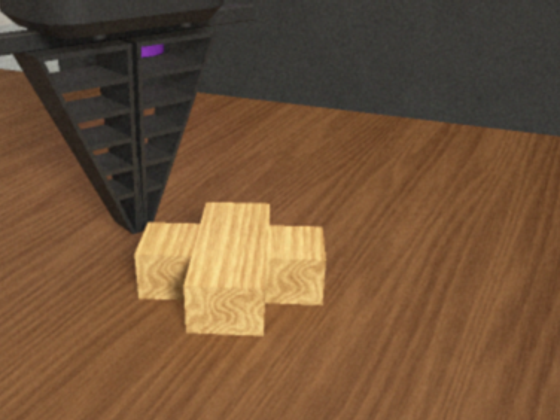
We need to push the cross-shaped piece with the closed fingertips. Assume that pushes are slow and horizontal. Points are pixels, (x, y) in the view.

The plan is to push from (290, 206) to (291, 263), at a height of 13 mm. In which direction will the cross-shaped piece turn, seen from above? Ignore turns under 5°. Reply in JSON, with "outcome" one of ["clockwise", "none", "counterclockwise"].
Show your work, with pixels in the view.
In the view, it goes mostly down.
The center of mass is at (231, 262). Projected to the push's height, it's at (231, 254).
The push's line passes right of the center of mass.
Pushing down, right of the center of mass, turns it clockwise.
Answer: {"outcome": "clockwise"}
